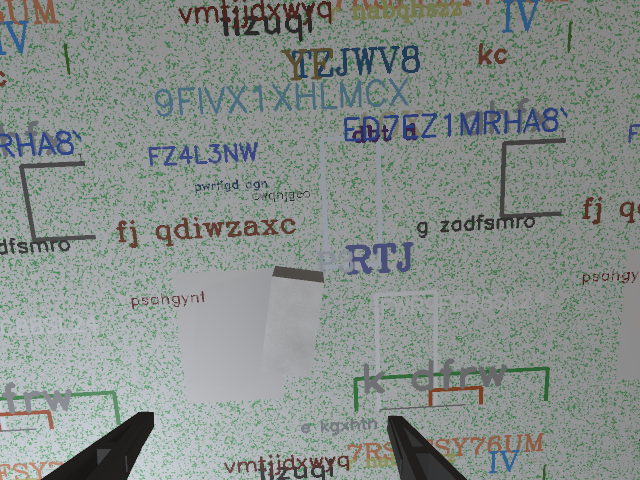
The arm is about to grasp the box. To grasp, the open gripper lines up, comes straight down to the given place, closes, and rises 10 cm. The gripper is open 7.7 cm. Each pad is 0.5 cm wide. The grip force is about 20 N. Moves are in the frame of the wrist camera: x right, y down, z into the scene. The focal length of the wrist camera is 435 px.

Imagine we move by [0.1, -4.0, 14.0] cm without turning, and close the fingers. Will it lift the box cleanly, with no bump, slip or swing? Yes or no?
Yes

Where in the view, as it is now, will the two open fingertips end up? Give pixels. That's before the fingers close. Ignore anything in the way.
[237, 269] and [355, 272]

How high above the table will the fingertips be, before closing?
1.1 cm

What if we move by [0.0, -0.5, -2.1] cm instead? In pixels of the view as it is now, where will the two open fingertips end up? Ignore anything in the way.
[126, 430] and [398, 434]

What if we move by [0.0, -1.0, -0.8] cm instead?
[144, 396] and [391, 401]
